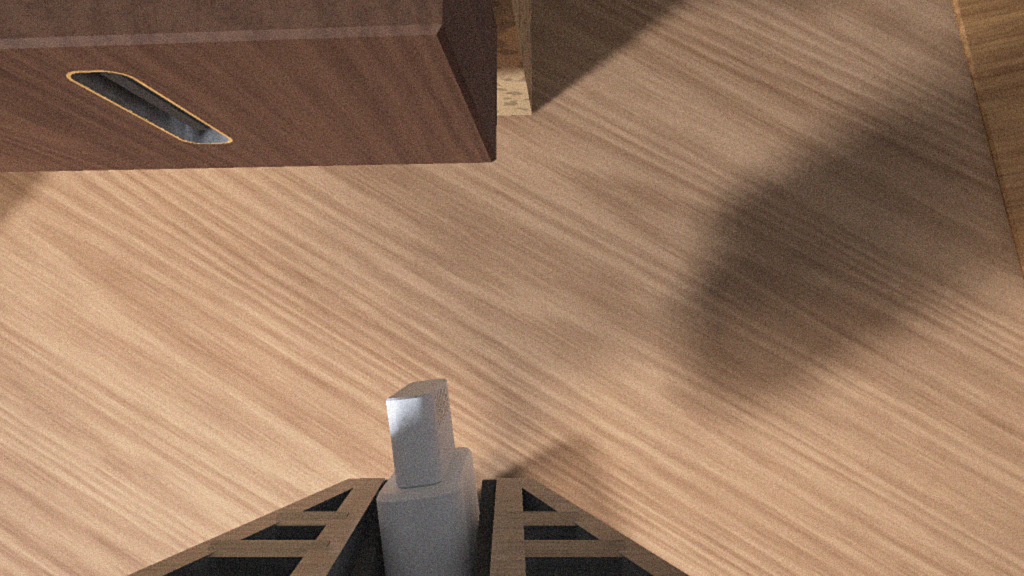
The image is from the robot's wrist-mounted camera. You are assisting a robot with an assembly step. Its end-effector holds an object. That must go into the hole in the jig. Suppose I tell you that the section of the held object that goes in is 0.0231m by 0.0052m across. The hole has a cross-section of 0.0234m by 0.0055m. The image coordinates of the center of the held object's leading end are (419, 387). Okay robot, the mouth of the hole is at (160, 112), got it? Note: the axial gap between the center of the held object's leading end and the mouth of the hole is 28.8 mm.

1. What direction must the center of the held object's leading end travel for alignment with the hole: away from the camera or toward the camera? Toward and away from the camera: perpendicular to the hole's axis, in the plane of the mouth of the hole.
Toward

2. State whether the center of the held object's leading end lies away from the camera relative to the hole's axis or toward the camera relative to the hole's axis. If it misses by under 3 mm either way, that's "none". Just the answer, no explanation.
Away

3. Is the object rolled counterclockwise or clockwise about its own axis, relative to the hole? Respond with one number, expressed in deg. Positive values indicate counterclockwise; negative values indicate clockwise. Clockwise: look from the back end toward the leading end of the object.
-5

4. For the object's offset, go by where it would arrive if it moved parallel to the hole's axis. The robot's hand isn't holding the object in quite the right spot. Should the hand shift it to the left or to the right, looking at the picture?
It should shift it to the left.

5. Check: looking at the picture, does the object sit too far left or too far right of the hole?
Too far right

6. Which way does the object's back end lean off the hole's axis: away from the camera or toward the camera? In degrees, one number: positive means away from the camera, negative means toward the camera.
1

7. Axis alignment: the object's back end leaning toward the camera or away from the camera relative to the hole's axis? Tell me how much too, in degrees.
Away, 1°

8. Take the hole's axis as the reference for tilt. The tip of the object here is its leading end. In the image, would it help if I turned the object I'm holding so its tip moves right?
Yes

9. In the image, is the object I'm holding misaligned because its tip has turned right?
No

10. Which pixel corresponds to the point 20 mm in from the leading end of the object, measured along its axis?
(439, 549)

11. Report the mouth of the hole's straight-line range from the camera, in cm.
9.0 cm

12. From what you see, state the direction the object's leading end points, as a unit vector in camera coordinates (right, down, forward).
[-0.13, -0.99, 0.04]

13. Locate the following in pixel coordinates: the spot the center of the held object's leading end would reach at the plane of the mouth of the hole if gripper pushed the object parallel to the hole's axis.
(421, 158)

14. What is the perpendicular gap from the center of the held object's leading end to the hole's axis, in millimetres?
31.2 mm

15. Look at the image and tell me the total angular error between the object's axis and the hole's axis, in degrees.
8°
